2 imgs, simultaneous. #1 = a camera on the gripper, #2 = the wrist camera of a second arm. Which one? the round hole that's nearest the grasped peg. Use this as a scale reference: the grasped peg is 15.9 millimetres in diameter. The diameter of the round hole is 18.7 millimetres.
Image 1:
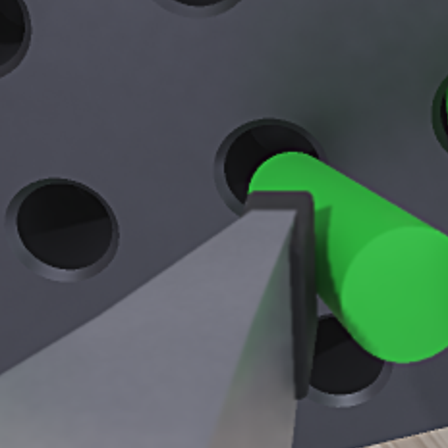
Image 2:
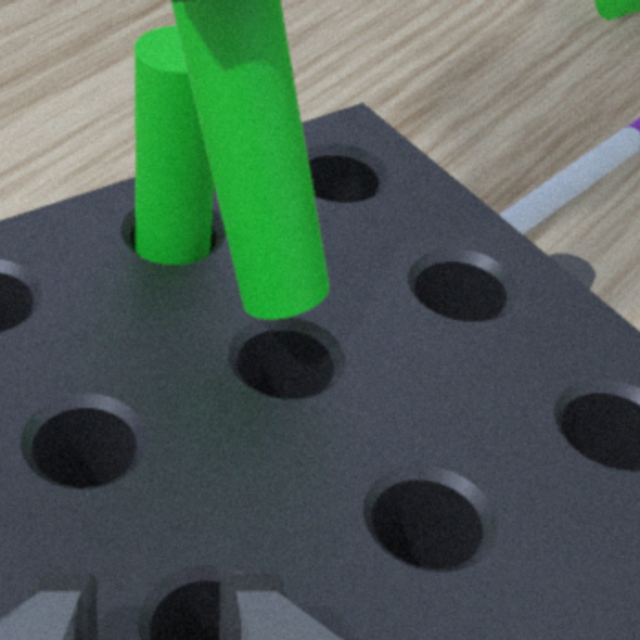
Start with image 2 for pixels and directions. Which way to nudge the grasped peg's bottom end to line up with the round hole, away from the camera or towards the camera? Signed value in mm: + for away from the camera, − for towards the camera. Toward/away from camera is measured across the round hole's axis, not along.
-4.4
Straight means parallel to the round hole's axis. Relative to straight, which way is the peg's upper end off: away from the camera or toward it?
Its upper end is off away from the camera.
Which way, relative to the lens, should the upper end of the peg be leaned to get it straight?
Toward the lens
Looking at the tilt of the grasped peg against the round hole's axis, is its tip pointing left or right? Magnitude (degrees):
Right, 18.3°
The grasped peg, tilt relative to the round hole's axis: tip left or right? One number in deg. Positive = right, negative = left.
18.3
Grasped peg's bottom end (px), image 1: (292, 195)
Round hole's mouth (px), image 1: (271, 173)
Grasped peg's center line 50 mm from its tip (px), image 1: (359, 252)
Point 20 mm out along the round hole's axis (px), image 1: (259, 215)
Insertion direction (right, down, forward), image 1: [0.00, -0.36, 0.93]
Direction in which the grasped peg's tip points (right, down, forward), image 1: [-0.28, -0.13, 0.95]
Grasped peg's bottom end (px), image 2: (285, 295)
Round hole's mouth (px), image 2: (286, 356)
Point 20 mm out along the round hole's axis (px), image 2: (300, 271)
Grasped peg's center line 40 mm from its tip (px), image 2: (239, 67)
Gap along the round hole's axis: 10.8 mm
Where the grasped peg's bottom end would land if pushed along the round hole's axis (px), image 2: (279, 339)
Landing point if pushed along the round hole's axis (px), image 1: (297, 173)
